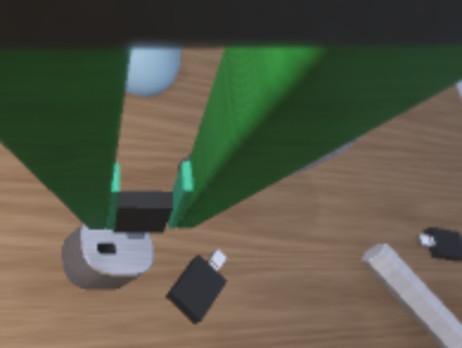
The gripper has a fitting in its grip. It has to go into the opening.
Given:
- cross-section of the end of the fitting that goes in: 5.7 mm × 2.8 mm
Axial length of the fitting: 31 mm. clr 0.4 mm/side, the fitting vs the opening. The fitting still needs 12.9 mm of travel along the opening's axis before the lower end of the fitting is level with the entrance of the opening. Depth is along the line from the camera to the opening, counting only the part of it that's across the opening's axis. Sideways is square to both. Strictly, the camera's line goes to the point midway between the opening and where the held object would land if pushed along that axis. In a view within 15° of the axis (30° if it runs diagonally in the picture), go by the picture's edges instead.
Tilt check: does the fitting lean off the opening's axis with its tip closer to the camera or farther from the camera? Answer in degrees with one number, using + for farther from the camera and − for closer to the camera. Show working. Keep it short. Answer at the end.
Tip at (135, 234)
30 mm back along its center line: (144, 200)
If it were straight, that would be at (189, 194)
The difference has a component of 31.9 px closer to the camera
At about 2.82 px/mm, that's 31.9 / 2.82 = 11.3 mm
Its rear end leans asin(11.3 / 30) = 22° that way, so its tip points farther from the camera
So: 22
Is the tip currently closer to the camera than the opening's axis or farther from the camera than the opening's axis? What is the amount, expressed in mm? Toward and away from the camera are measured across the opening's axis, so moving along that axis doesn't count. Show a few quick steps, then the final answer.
Tip at (135, 234), opening at (106, 248)
Gap along the axis ≈ 12.9 mm
Pushed straight in, it lands at (116, 249)
Its miss has a component of 7.5 px farther from the camera
Scale that way ≈ 2.52 px/mm
Offset = 7.5 / 2.52 = 3.0 mm
So: 3.0 mm farther
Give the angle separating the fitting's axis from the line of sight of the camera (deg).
18
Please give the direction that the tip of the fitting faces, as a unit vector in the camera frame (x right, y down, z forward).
[-0.01, 0.34, 0.94]
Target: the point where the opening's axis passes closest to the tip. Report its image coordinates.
(125, 234)
